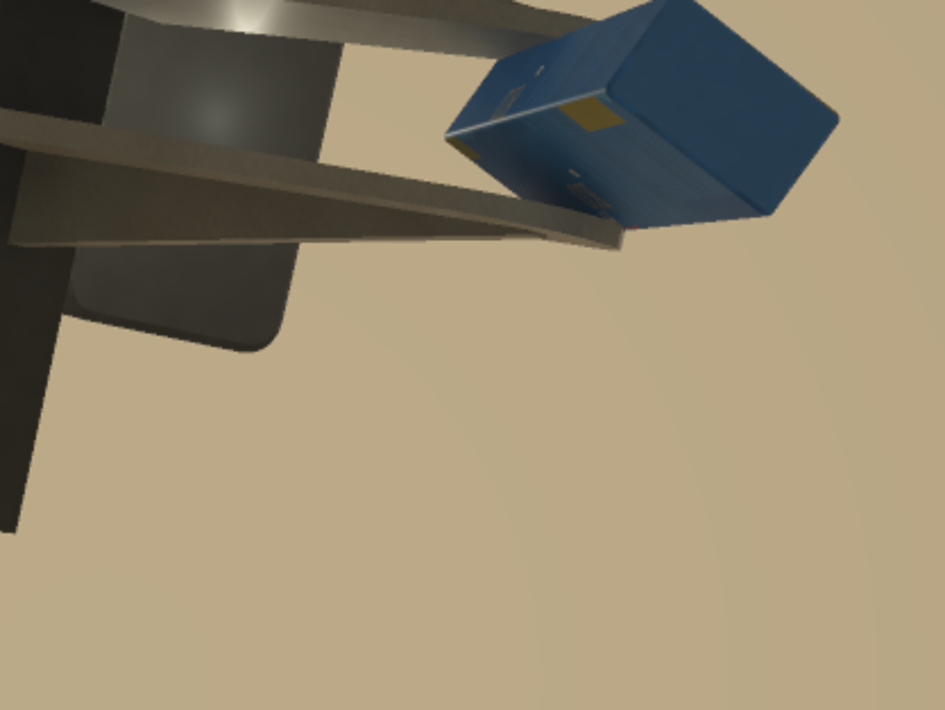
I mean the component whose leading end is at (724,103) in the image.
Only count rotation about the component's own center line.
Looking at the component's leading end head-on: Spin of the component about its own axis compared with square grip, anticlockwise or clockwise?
clockwise
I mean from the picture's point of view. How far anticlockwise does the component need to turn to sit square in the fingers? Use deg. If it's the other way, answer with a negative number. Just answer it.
+24
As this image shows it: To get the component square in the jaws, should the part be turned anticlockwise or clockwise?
anticlockwise
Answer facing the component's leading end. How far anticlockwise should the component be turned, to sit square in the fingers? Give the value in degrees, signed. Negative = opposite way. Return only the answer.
+24
